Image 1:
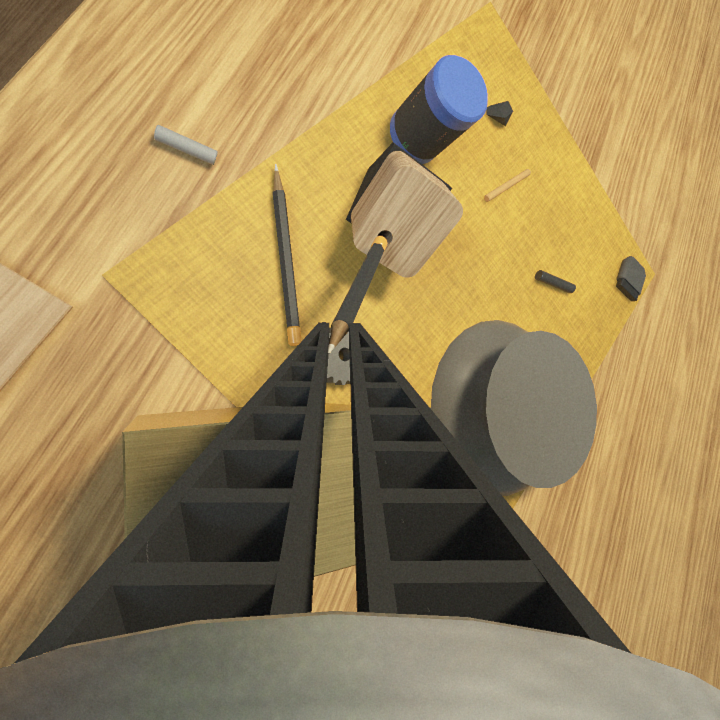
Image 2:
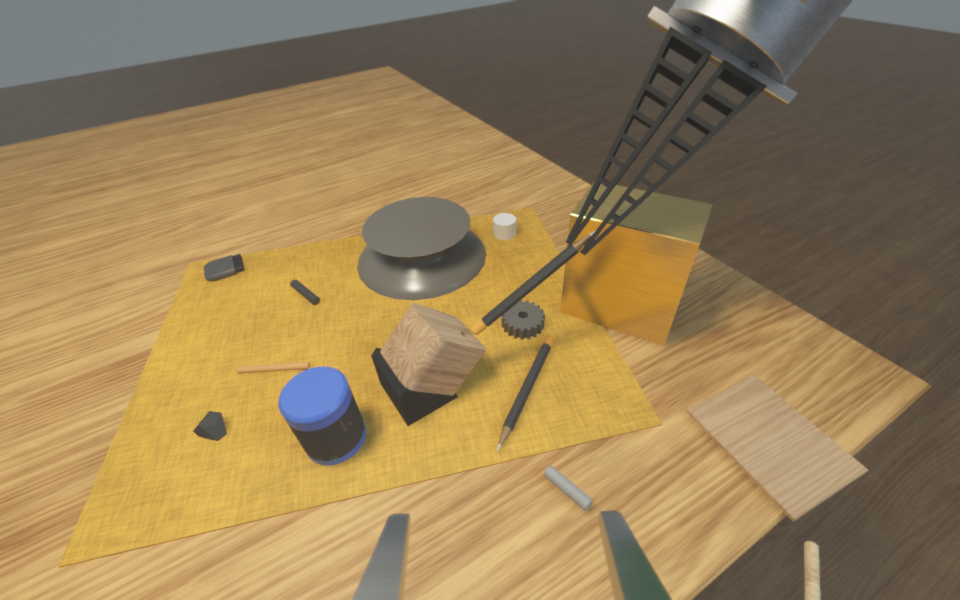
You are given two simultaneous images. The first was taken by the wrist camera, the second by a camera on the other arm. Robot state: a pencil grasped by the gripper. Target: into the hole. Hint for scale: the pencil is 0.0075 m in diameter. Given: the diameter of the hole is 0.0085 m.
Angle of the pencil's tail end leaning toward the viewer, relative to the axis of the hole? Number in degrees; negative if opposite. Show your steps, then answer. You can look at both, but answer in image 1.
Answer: Leading end at (380, 242)
50 mm back along its center line: (361, 282)
If it were straight, that would be at (391, 284)
The difference has a component of 8.2 px toward the viewer
At about 2.06 px/mm, that's 8.2 / 2.06 = 4.0 mm
Its tail end leans asin(4.0 / 50) = 5° that way, so its leading end points away from the viewer
Final answer: 5
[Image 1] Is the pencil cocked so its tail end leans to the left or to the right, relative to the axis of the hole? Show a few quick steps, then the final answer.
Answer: Leading end at (380, 242)
50 mm back along its center line: (361, 282)
If it were straight, that would be at (391, 284)
The difference has a component of 27.9 px to the left
At about 2.29 px/mm, that's 27.9 / 2.29 = 12.2 mm
Its tail end leans asin(12.2 / 50) = 14° that way, so its leading end points to the right
Final answer: left
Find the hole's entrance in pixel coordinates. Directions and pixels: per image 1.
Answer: (384, 238)
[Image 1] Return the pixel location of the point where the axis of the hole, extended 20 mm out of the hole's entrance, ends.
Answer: (388, 252)
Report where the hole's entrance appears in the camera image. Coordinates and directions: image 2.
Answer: (466, 335)
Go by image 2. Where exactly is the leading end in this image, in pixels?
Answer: (473, 331)
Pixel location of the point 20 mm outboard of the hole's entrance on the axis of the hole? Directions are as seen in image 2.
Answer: (482, 312)
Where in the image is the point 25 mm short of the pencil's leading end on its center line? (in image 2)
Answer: (500, 309)
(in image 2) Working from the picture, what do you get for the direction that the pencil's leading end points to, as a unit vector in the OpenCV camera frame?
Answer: [-0.75, 0.63, 0.22]
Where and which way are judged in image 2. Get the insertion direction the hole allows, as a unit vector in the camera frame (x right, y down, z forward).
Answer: [-0.56, 0.81, 0.19]
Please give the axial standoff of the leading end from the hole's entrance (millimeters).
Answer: 5.2
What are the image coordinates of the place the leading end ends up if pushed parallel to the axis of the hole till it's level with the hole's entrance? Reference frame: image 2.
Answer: (469, 337)
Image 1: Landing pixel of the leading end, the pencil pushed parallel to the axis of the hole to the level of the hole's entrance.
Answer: (379, 238)
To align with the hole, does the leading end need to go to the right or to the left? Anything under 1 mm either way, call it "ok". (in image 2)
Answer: left
